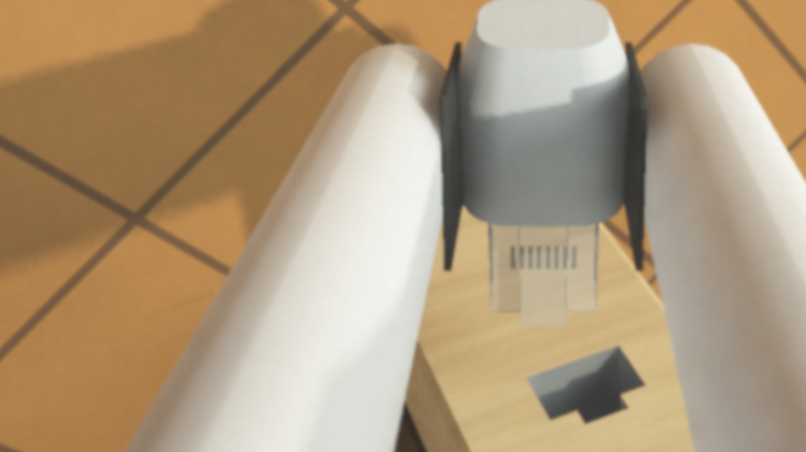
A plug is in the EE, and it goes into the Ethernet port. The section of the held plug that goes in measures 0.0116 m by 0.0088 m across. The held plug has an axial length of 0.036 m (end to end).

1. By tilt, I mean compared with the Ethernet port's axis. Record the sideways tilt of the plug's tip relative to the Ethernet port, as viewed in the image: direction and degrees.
Left, 2°
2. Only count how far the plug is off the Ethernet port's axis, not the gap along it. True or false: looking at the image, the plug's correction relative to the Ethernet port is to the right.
True
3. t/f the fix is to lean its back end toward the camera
false
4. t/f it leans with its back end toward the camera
true
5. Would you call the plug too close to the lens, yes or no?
No
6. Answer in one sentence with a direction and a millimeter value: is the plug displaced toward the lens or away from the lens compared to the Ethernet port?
It is displaced 3.0 mm away from the lens.
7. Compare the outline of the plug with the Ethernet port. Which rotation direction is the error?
Clockwise
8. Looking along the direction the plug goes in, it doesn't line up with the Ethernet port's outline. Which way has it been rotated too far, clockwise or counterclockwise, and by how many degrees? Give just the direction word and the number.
clockwise 23
